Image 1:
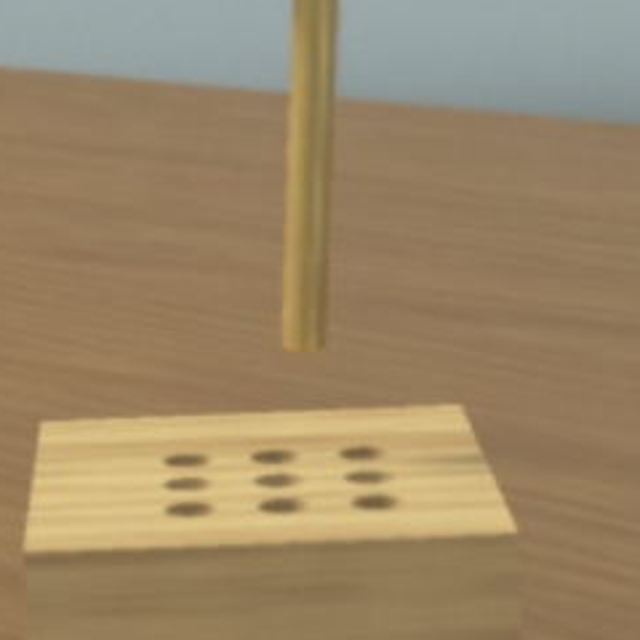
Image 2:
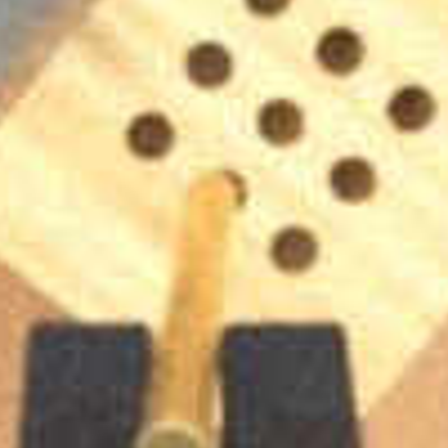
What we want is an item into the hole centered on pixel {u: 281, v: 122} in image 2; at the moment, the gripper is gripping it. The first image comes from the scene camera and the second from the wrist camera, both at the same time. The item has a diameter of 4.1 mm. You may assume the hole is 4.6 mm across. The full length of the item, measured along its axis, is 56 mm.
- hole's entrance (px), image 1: (279, 480)
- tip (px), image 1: (304, 348)
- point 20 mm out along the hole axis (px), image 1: (270, 261)
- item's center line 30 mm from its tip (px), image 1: (315, 19)
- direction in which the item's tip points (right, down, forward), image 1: [-0.02, 0.99, 0.14]
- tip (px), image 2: (211, 193)
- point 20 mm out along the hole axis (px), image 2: (297, 189)
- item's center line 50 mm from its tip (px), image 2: (178, 418)
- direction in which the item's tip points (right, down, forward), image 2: [0.07, -0.06, 1.00]
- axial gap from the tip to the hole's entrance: 10.5 mm
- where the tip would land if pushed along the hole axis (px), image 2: (207, 158)
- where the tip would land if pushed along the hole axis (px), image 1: (308, 460)
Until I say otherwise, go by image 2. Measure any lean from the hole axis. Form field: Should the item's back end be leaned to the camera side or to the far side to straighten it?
The back end should be leaned 2° to the far side.
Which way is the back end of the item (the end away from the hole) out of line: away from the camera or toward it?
Toward it
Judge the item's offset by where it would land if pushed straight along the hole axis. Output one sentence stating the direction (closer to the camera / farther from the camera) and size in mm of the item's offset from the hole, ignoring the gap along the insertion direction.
The item is 2.0 mm farther from the camera.
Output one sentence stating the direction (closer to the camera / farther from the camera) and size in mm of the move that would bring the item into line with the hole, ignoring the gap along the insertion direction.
Move it 2.0 mm closer to the camera.
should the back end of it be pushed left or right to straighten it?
right
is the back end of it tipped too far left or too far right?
left
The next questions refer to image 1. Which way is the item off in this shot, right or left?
It's off to the right.
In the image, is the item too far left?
No
